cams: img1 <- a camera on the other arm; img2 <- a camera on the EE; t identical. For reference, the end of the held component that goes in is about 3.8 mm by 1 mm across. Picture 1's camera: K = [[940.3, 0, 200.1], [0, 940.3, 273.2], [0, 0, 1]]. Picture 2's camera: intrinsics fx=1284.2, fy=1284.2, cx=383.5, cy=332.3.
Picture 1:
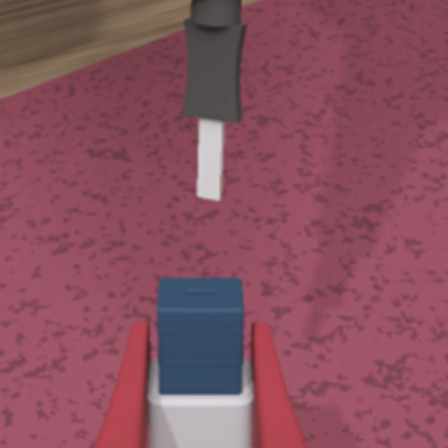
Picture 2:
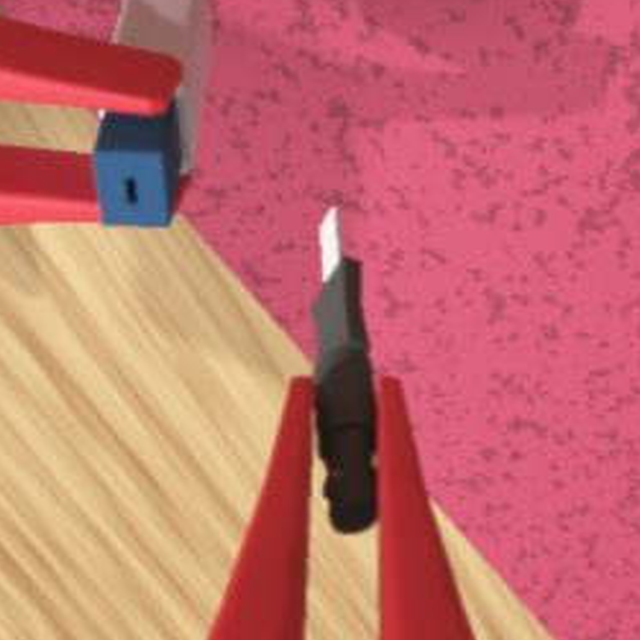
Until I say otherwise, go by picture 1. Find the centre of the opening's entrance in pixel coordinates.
(200, 292)
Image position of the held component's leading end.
(209, 197)
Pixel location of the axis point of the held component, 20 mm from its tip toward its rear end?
(213, 74)
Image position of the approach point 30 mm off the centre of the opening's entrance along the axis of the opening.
(200, 82)
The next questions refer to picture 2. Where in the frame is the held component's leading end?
(330, 217)
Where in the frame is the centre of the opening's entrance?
(132, 192)
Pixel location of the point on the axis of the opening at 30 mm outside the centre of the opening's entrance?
(96, 348)
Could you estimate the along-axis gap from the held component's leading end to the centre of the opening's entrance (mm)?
2.9
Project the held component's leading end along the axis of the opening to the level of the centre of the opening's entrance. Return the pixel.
(330, 204)
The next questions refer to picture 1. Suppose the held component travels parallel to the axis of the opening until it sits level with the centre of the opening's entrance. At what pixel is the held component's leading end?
(209, 213)
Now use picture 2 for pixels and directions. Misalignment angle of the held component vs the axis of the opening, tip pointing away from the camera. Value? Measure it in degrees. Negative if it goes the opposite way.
-1
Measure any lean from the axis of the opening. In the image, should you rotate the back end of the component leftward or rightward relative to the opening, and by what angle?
Leftward, 4°
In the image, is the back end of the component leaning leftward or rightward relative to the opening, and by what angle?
Rightward, 4°
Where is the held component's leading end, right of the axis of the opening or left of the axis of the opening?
Right
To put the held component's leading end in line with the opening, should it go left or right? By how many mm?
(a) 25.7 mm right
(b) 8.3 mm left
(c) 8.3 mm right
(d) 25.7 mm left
d
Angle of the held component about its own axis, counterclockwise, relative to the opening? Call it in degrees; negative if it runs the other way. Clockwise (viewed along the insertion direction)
-26
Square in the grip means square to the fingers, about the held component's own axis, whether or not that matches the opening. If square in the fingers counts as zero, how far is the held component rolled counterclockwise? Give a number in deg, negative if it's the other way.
-26
